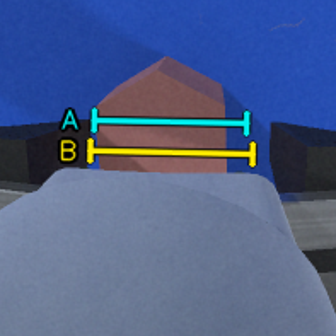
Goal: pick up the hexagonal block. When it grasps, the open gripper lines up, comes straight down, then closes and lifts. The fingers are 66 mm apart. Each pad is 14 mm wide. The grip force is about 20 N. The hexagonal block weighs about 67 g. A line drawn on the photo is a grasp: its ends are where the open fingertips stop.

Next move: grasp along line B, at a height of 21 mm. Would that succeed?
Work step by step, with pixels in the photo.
Open fingertips: (90, 150) and (252, 154)
Way in: clear.
The fingers overlap it by 18 mm from their tips.
Width at the pads: 46 mm
Once gripped, the pads press on it head-on.
Weight: about 67 g
Center of mass: (165, 128), 11 mm horizontally from the middle of where it's gripped
The pads can hold that.
Answer: Yes
